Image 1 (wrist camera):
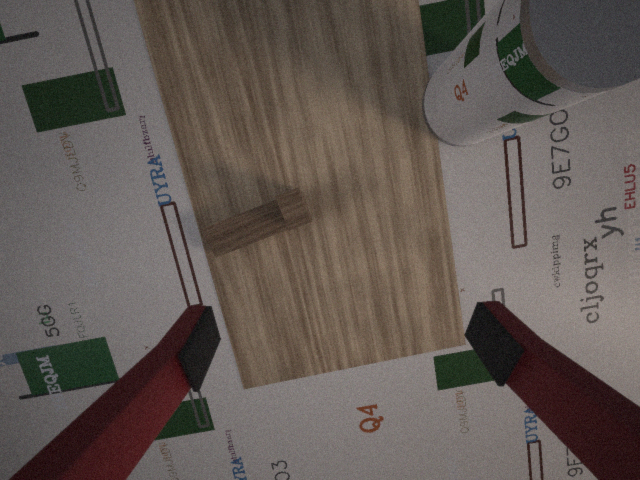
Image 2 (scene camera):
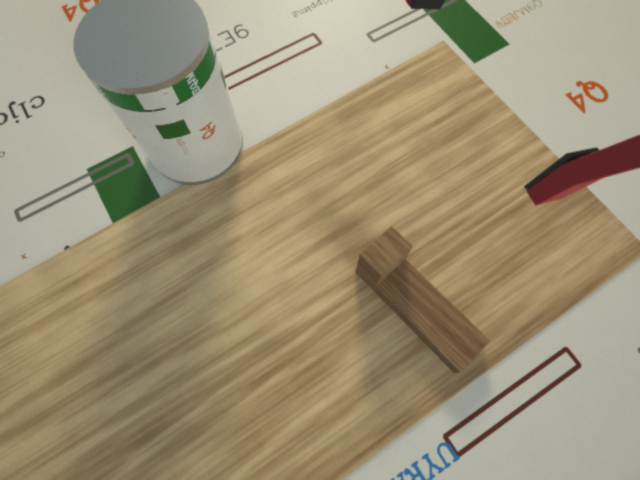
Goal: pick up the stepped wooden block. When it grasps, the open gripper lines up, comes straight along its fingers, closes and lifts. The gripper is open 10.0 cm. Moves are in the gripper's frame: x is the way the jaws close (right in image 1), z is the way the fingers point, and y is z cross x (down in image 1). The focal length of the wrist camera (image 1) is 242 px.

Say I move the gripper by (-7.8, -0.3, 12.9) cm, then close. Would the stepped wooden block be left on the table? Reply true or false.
true
